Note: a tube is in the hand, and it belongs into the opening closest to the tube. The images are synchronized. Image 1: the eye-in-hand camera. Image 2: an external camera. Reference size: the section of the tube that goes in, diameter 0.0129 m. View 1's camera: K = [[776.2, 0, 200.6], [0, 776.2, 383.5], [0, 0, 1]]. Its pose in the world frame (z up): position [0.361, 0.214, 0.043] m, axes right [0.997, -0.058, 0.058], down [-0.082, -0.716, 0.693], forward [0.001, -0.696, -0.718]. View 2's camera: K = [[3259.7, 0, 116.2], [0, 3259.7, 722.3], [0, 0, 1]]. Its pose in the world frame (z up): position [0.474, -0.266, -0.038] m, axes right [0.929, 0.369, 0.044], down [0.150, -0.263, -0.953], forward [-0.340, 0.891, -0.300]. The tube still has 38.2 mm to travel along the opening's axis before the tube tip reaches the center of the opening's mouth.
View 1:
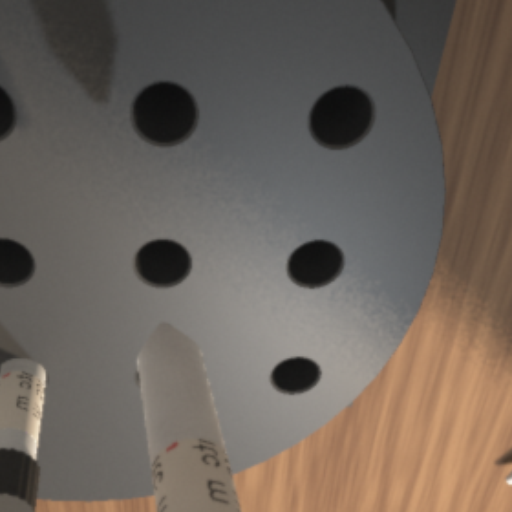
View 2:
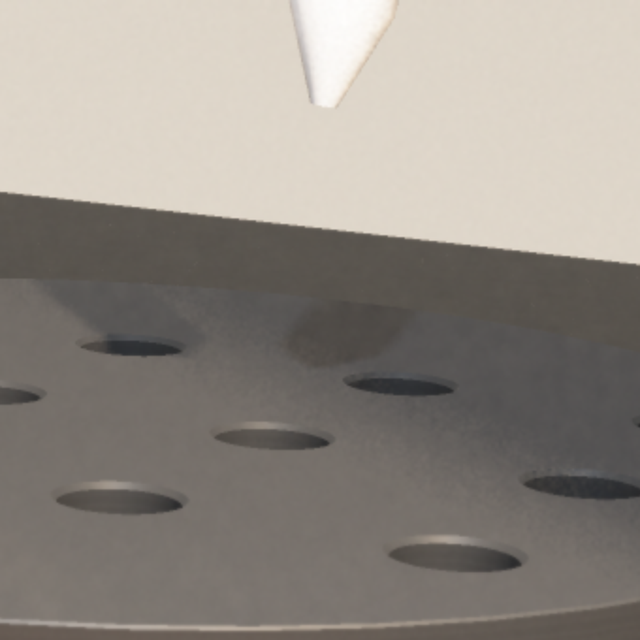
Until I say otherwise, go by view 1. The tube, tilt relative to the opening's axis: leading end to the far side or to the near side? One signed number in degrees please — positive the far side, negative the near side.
+7
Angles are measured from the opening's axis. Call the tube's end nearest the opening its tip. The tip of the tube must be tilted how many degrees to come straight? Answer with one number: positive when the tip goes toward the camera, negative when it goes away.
+7°
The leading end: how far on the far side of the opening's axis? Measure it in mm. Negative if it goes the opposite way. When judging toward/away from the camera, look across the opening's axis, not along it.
-10.5
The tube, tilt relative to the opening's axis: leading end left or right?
left
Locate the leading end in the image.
(163, 328)
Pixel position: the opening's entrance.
(162, 264)
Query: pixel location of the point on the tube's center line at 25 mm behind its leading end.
(177, 402)
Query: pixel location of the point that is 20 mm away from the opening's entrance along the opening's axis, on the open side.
(164, 313)
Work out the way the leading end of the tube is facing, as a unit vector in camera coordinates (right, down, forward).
[-0.14, -0.60, 0.79]
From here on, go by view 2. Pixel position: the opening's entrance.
(272, 435)
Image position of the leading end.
(323, 105)
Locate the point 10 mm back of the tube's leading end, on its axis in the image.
(339, 21)
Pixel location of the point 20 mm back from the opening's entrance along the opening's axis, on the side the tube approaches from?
(282, 269)
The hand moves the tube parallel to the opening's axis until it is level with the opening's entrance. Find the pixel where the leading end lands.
(303, 420)
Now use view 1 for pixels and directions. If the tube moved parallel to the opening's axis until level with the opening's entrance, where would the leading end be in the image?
(160, 228)
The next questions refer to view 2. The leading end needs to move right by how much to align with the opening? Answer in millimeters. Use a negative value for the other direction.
-3.7
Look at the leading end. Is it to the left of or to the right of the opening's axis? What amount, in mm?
3.7 mm right
